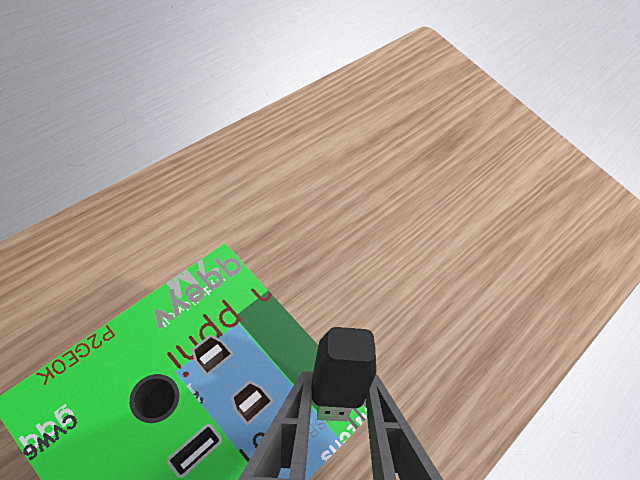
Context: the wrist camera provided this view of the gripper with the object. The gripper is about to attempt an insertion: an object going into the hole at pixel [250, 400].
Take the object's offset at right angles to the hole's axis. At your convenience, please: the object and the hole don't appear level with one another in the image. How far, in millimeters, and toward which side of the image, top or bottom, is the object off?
Toward the bottom, 3 mm

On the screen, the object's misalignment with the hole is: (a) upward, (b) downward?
(b) downward

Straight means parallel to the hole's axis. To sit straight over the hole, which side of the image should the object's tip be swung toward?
Left

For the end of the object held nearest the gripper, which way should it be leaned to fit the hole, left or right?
right

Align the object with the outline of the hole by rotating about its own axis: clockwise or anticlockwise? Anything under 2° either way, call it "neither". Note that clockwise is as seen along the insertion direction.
Anticlockwise

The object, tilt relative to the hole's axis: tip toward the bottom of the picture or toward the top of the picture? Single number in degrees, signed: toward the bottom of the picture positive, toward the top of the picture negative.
12.6
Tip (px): (332, 407)
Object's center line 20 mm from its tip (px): (342, 374)
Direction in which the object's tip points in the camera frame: [-0.11, 0.65, 0.75]
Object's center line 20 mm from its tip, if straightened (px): (348, 393)
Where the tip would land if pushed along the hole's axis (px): (325, 413)
